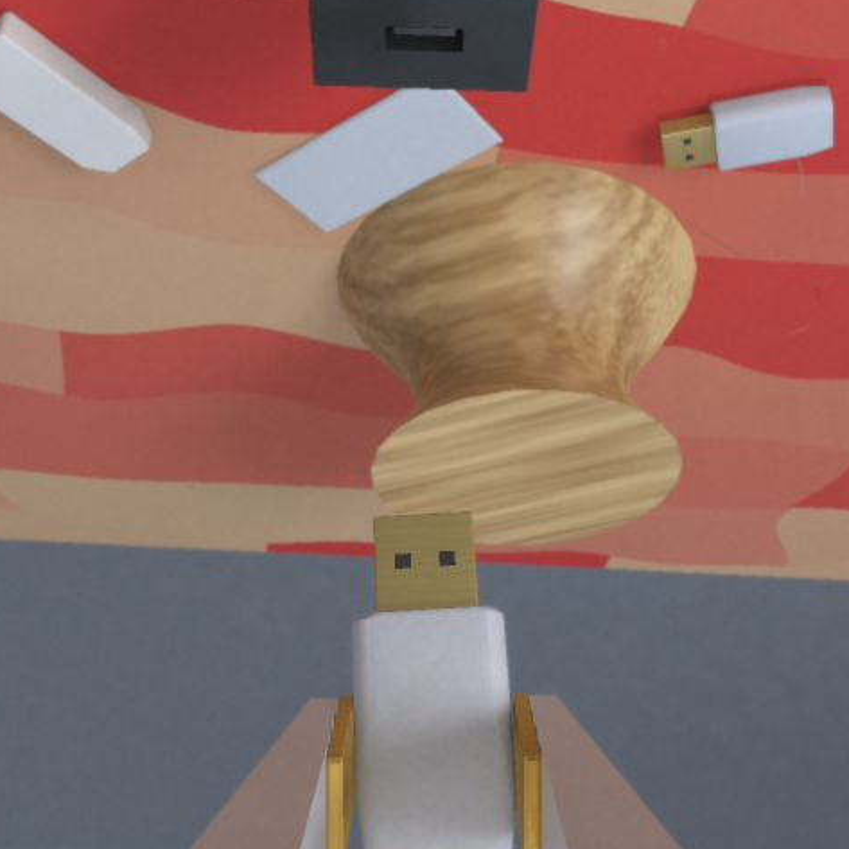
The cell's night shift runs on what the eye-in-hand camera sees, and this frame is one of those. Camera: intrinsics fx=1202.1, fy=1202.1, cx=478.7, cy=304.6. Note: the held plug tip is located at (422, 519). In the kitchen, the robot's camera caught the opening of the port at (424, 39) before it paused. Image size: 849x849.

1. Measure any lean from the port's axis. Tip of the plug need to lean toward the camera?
No
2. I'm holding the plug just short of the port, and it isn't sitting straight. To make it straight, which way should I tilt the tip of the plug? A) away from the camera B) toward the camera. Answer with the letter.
A
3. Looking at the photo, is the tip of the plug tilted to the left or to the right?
To the left.
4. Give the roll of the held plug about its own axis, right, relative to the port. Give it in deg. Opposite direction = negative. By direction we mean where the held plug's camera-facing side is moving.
-2
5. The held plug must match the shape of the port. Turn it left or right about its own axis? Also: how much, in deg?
Right, 2°
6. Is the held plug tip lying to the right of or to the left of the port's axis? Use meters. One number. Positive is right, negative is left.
0.000
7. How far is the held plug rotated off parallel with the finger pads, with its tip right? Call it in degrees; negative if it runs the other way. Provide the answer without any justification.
-3
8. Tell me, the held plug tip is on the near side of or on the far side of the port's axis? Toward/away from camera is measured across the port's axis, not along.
Far side
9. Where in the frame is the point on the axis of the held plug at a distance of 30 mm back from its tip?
(435, 779)
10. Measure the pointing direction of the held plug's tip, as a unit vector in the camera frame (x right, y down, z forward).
[-0.07, -0.89, 0.46]
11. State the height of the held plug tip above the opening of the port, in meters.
0.078 m
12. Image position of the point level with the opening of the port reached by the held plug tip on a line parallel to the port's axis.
(425, 86)
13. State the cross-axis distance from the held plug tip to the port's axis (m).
0.010 m
